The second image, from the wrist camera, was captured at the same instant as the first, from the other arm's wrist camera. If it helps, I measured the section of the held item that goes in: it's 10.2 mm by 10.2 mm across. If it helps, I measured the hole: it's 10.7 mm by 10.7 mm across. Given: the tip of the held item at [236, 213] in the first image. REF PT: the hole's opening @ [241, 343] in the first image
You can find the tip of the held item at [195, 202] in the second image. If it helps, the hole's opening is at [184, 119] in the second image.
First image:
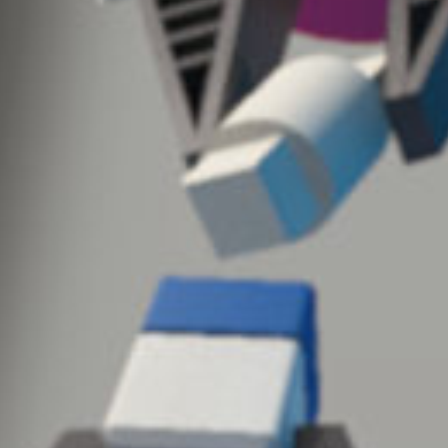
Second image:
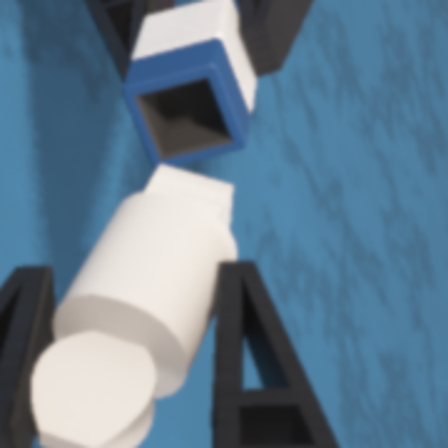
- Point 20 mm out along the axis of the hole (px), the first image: [274, 232]
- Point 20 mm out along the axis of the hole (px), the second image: [166, 198]
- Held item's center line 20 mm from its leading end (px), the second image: [136, 313]
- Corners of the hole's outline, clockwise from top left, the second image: [138, 98], [205, 80], [229, 140], [163, 156]
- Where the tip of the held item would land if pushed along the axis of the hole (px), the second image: [213, 110]
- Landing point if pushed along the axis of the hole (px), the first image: [194, 339]
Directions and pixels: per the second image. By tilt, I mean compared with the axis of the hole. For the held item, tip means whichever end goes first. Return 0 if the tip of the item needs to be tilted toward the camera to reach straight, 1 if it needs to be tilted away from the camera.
1
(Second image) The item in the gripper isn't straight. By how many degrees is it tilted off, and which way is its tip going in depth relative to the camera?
10°, tip toward the camera
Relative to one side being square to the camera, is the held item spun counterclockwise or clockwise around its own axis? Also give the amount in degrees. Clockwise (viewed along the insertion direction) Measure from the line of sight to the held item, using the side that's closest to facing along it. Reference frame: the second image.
Counterclockwise, 18 degrees
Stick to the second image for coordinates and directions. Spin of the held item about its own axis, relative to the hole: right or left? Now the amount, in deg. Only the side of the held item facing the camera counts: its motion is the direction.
Right, 24 degrees
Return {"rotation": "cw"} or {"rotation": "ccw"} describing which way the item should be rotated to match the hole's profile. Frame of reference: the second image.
{"rotation": "ccw"}
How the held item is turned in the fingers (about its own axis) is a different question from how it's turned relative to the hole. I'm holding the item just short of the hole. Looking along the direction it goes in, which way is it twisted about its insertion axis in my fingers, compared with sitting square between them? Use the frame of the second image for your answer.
Clockwise
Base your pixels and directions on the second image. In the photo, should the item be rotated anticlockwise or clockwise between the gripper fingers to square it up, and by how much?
It should be rotated 6° anticlockwise between the fingers.
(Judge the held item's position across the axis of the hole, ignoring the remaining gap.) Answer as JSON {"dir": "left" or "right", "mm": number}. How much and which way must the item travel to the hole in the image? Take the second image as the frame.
{"dir": "left", "mm": 4.0}
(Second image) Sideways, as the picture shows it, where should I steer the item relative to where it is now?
Further left
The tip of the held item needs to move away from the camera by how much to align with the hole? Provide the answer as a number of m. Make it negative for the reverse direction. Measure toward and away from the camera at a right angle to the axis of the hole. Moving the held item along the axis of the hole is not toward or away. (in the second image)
0.0025
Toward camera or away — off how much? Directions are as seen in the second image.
2.5 mm toward the camera.
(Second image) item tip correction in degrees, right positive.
-13
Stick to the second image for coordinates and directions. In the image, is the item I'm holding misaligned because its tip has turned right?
Yes
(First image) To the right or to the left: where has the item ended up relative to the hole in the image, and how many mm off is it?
To the left, 4.6 mm
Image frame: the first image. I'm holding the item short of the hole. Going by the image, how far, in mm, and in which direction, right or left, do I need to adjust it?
4.6 mm, right
